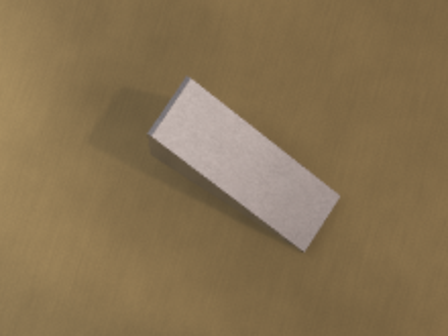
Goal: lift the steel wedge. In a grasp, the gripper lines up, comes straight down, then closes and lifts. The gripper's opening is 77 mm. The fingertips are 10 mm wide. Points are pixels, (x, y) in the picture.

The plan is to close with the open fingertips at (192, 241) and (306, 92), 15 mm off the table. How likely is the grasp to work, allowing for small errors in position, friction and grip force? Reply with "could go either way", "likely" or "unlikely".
likely
